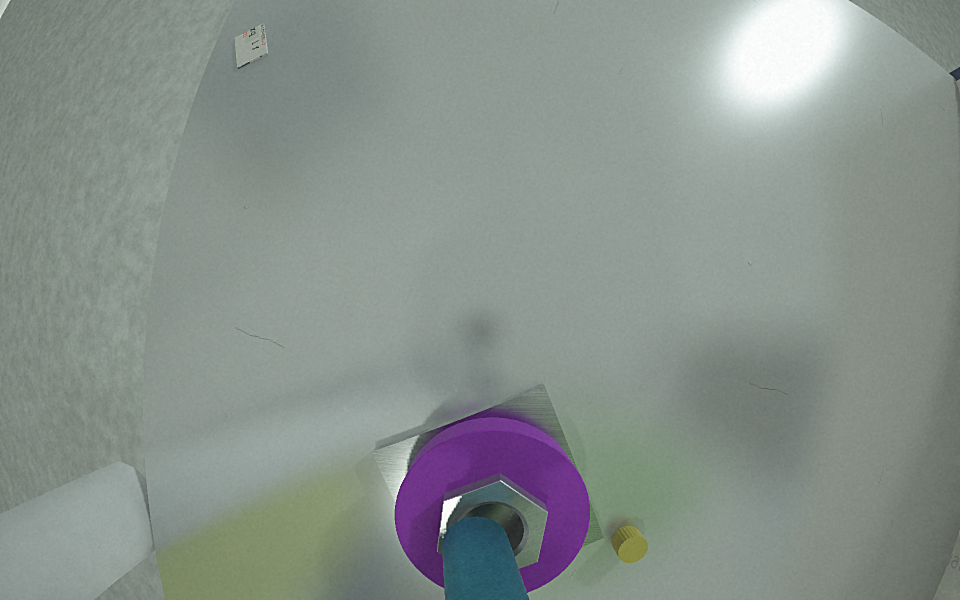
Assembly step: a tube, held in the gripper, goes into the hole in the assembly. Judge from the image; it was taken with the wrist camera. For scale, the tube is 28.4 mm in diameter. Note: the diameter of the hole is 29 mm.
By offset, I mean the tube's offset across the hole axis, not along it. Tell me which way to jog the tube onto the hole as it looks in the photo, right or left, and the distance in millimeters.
Right, 7.2 millimeters

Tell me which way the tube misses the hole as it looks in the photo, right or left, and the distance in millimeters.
Left, 7.2 millimeters

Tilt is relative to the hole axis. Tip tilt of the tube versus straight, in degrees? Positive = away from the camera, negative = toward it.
-3°

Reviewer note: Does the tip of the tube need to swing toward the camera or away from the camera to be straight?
The tip needs to swing 3° away from the camera.

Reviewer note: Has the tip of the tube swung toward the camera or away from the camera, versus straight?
The tip has swung 3° toward the camera.

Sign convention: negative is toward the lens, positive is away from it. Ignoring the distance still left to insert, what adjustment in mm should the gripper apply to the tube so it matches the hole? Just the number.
-1.2

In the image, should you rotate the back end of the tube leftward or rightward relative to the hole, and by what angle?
Leftward, 6°

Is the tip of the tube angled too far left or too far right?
Too far left

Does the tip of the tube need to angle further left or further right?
Further right
